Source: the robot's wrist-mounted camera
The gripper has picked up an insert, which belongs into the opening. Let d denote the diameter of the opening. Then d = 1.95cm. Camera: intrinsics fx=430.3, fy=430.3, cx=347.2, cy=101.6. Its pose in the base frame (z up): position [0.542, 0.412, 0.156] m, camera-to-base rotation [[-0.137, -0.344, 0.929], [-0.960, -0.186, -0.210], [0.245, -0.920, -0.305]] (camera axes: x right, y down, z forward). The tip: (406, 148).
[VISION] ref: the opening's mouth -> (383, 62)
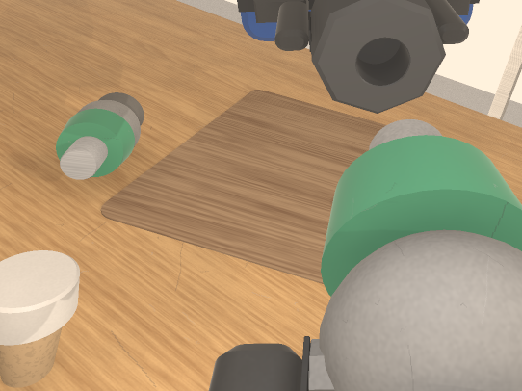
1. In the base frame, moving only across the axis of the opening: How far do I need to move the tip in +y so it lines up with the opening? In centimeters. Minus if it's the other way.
-0.3
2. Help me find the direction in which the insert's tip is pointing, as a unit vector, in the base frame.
[0.97, -0.06, 0.24]
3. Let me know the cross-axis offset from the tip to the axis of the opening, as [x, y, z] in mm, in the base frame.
[0.7, -3.4, -3.0]
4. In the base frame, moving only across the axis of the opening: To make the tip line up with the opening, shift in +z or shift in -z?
-z
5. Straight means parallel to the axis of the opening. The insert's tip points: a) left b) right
b
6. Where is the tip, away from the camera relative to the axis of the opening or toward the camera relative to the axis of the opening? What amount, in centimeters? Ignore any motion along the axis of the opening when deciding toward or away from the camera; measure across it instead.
0.4 cm toward
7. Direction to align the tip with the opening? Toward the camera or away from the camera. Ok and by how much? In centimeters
0.4 cm away
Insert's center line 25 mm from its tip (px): (422, 226)
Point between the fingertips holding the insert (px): (442, 349)
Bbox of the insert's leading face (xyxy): [370, 119, 442, 175]
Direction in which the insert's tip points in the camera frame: [-0.02, -0.55, 0.84]
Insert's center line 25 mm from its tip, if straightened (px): (430, 226)
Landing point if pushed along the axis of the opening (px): (376, 53)
